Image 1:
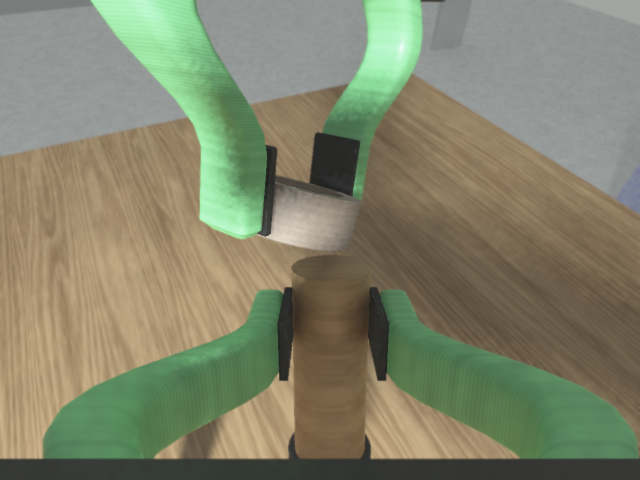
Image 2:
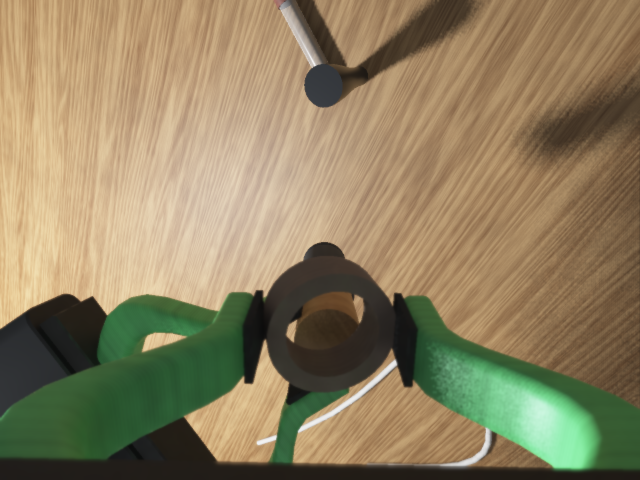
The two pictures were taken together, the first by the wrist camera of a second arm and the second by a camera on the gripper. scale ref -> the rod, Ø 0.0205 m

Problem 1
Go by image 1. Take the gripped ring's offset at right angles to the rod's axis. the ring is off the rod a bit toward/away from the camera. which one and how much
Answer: away, 5.3 mm
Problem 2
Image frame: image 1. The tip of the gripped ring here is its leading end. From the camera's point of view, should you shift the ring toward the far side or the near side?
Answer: The near side
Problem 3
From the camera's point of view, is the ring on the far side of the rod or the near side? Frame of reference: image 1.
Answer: The far side
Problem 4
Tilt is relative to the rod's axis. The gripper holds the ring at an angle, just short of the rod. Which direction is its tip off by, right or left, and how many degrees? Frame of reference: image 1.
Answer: Left, 15 degrees
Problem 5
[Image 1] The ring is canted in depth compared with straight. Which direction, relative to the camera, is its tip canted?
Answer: Toward the camera
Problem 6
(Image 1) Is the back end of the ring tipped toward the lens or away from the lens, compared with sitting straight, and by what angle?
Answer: Away from the lens, 4°
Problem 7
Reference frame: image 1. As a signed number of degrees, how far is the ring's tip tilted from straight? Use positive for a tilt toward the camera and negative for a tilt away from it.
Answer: +4°
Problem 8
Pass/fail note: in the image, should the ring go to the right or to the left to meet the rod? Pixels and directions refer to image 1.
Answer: To the right
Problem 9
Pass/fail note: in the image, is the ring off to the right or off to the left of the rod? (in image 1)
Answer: Off to the left
